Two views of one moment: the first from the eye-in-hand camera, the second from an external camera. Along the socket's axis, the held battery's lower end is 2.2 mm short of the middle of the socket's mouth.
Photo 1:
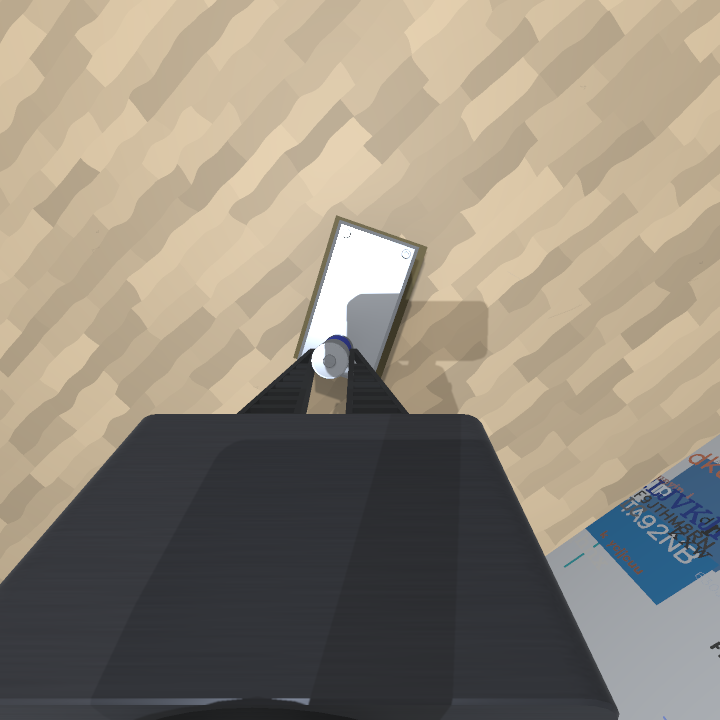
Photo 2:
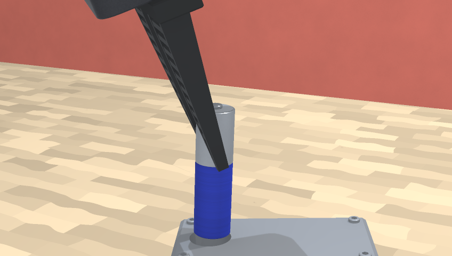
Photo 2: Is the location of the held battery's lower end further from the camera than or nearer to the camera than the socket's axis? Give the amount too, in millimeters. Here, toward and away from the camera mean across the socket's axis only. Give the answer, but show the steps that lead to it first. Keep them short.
Tip at [211, 231], socket at [210, 237]
Gap along the axis ≈ 2.2 mm
Pushed straight in, it lands at [212, 236]
Its miss has a component of 0.2 px further from the camera
Scale that way ≈ 1.09 px/mm
Offset = 0.2 / 1.09 = 0.2 mm
Final answer: 0.2 mm further
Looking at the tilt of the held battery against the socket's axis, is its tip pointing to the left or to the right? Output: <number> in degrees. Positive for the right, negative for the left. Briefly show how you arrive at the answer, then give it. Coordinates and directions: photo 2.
Tip at [211, 231]
50 mm back along its center line: [215, 107]
If it were straight, that would be at [206, 107]
The difference has a component of 9.0 px to the right
At about 2.71 px/mm, that's 9.0 / 2.71 = 3.3 mm
Its rear end leans asin(3.3 / 50) = 4° that way, so its tip points to the left
Final answer: -4
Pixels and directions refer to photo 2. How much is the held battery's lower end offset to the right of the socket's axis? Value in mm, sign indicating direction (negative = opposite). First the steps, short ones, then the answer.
Tip at [211, 231], socket at [210, 237]
Gap along the axis ≈ 2.2 mm
Pushed straight in, it lands at [212, 236]
Its miss has a component of 1.9 px to the right
Scale that way ≈ 2.56 px/mm
Offset = 1.9 / 2.56 = 0.7 mm
Final answer: +0.7
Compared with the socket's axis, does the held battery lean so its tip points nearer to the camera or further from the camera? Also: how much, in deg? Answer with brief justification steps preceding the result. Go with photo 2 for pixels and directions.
If it were straight, the held battery would be seen about 65° from end-on
It's seen about 65° from end-on
Its rear end leans 65 - 65 = 0°
Final answer: 0°
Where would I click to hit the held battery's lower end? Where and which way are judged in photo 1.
[337, 348]
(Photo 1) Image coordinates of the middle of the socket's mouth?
[338, 349]
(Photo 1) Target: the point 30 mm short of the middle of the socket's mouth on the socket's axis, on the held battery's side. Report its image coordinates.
[332, 360]
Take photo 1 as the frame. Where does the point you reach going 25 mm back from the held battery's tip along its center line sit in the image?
[334, 353]
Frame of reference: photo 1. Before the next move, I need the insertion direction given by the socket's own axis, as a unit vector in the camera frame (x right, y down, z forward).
[0.02, -0.19, 0.98]
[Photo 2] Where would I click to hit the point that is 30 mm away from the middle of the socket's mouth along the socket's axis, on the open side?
[207, 164]
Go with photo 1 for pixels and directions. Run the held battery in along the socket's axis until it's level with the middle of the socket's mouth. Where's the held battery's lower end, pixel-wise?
[338, 348]
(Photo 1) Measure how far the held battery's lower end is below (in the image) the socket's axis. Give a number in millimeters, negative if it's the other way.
-0.8
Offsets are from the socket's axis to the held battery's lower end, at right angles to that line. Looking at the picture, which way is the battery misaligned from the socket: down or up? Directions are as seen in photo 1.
Up
